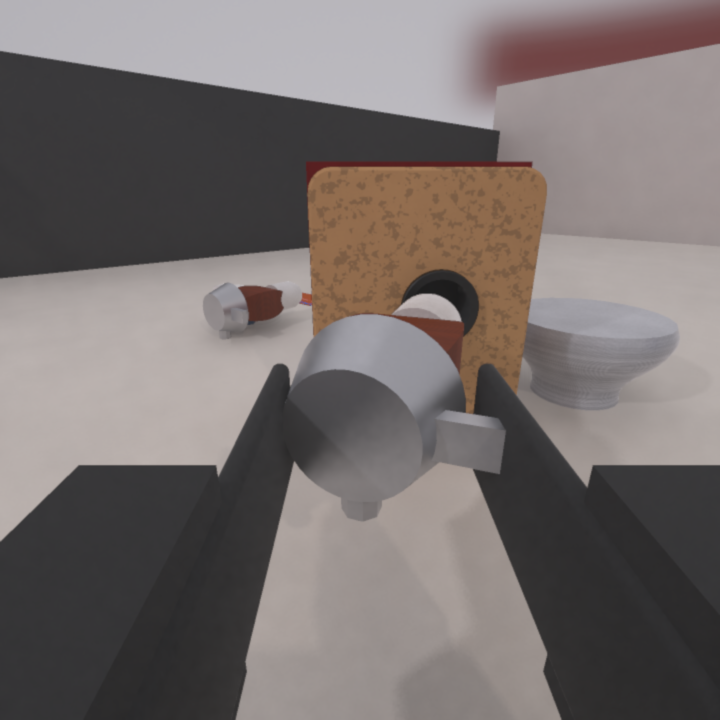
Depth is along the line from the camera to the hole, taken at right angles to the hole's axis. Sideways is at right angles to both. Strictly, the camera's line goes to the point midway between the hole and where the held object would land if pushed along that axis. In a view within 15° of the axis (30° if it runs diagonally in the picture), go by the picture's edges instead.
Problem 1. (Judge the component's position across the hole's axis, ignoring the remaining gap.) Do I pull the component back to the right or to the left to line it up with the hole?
right
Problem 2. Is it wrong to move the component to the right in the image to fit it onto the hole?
No
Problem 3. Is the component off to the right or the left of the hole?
It's off to the left.
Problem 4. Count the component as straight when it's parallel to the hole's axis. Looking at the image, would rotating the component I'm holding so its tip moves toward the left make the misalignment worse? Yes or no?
No
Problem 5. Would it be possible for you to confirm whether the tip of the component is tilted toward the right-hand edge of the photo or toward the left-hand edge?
It is tilted toward the right-hand edge.
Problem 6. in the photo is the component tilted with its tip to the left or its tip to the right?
right
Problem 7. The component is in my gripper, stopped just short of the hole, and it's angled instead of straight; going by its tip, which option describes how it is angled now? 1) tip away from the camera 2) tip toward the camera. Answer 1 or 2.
1
